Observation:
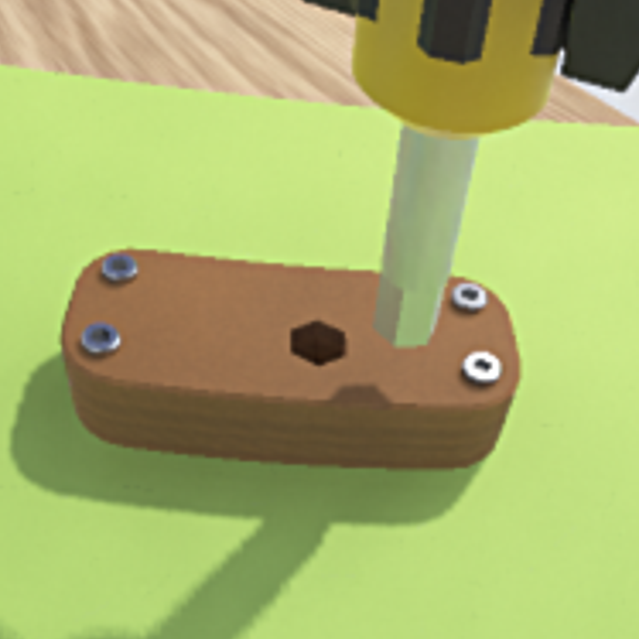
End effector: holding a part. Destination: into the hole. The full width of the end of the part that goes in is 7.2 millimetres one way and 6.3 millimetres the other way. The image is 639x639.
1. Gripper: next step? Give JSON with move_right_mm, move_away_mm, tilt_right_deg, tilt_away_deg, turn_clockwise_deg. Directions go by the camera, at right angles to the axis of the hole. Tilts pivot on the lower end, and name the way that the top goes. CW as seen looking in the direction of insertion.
{"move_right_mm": -9.4, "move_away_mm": 2.5, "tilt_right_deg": 1, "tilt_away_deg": 3, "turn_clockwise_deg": -22}
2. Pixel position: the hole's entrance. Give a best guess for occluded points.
(318, 342)
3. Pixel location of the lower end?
(404, 327)
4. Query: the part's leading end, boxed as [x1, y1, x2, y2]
[377, 308, 430, 346]
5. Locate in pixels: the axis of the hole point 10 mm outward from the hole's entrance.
(324, 285)
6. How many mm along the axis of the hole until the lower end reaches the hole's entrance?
7.9 mm
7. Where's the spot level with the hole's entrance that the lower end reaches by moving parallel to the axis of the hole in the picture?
(395, 370)
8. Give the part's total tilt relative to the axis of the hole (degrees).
3
